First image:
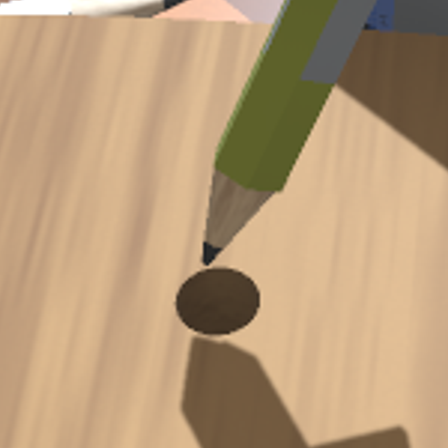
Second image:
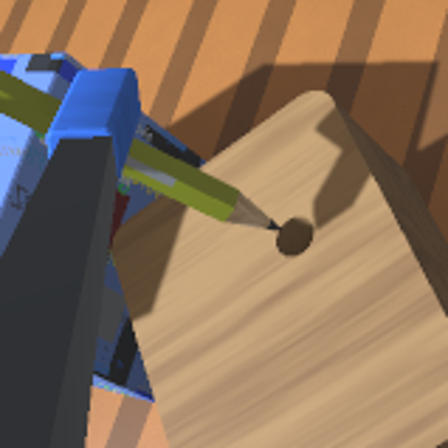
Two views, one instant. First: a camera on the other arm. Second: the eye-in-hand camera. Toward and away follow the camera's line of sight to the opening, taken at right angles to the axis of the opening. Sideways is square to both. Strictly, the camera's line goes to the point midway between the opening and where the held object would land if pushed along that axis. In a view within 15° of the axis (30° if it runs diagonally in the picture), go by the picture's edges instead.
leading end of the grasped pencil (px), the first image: [205, 263]
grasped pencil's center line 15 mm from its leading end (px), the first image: [261, 141]
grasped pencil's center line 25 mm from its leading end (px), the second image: [168, 175]

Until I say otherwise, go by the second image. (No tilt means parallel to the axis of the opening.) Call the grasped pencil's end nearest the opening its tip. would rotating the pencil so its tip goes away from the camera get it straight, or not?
yes

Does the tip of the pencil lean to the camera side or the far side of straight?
It leans to the camera side, by 29°.
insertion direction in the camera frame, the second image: [0.53, 0.51, 0.68]
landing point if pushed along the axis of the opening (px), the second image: [295, 240]

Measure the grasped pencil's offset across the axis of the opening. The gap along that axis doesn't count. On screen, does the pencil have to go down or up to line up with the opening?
Up

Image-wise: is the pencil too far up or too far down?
Too far down
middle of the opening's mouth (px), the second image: [295, 236]
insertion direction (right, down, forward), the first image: [-0.02, 0.43, 0.90]
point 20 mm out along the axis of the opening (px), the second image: [241, 196]
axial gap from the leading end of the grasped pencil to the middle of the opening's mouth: 6 mm
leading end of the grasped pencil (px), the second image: [280, 229]
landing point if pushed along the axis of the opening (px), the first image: [209, 297]
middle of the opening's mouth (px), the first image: [217, 301]
